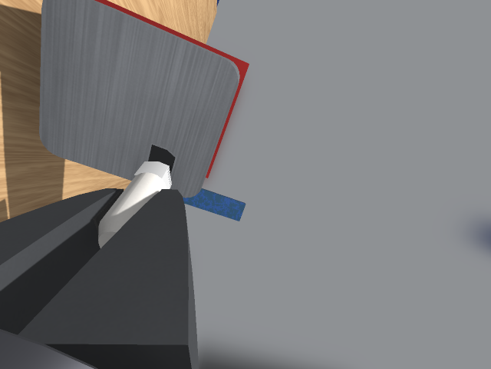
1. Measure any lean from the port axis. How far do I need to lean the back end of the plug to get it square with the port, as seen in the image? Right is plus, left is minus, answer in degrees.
-2°
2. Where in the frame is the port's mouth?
[160, 162]
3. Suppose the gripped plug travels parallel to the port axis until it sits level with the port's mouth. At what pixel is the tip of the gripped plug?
[159, 173]
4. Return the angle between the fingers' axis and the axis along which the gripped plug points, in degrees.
3°
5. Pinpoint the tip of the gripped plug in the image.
[159, 175]
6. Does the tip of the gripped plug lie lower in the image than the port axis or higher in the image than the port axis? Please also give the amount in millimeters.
lower, 6 mm
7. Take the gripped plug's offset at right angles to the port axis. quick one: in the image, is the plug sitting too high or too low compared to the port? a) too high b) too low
b
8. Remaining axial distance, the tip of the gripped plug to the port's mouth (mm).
2 mm
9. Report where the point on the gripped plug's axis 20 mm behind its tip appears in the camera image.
[147, 194]
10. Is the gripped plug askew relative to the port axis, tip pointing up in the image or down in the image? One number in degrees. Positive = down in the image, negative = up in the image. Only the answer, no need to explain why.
-3
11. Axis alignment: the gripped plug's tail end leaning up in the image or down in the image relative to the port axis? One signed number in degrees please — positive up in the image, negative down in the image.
-3
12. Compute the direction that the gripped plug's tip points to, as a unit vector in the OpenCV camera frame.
[-0.03, -0.49, 0.87]
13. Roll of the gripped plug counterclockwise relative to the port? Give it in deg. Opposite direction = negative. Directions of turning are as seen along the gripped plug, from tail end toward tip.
21
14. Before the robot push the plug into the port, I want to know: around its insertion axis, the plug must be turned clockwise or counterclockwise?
Clockwise
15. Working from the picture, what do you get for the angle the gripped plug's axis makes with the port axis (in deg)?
3°
